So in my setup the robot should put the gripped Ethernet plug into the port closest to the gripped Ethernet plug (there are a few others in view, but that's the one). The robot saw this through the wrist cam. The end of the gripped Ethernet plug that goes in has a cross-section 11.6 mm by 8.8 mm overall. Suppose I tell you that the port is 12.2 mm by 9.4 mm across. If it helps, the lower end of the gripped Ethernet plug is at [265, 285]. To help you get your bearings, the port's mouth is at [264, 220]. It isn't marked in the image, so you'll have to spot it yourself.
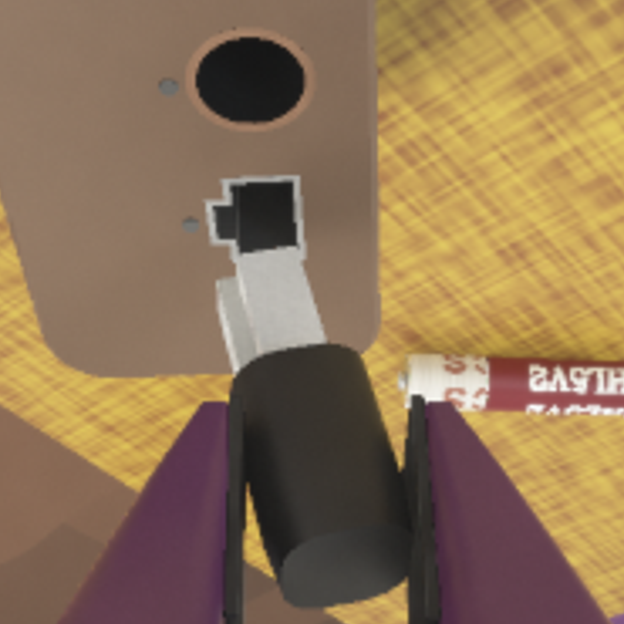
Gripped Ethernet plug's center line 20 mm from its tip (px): [307, 427]
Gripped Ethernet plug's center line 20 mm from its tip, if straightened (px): [264, 432]
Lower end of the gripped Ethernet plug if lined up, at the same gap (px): [264, 296]
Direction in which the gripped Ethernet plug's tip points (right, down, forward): [-0.21, -0.76, 0.61]
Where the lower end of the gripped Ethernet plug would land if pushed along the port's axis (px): [266, 209]
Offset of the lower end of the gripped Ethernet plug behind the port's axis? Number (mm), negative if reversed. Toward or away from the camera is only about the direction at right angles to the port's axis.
-1.7
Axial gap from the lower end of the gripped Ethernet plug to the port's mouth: 11.9 mm
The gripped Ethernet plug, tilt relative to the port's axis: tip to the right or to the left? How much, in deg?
12.3° left
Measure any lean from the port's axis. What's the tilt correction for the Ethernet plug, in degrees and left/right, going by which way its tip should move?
12.3° right
